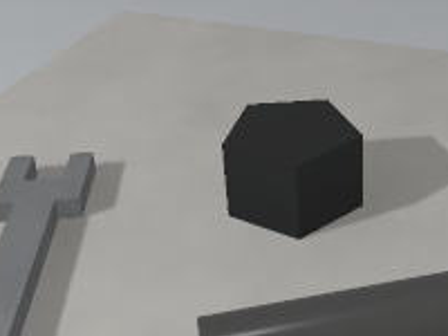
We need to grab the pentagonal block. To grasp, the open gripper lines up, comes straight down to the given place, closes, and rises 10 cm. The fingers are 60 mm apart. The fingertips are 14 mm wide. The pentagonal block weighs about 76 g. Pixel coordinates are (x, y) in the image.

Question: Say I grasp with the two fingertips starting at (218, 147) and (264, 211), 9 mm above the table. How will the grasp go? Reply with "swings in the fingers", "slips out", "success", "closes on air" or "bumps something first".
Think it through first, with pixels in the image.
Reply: Way in: a finger hits the pentagonal block at (275, 153).
Answer: bumps something first
